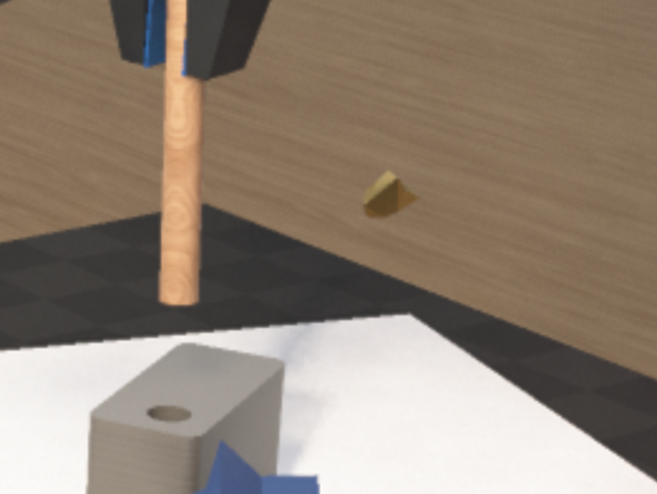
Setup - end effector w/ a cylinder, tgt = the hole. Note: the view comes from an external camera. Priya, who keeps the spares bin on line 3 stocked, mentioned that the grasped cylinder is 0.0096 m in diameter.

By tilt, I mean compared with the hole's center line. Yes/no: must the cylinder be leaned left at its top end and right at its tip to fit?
no

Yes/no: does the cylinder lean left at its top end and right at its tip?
yes

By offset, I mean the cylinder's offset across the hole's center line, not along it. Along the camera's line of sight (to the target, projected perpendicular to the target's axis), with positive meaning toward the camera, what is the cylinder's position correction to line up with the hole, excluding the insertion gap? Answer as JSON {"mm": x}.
{"mm": 4}

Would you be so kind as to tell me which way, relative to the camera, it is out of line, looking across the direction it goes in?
Away from the camera
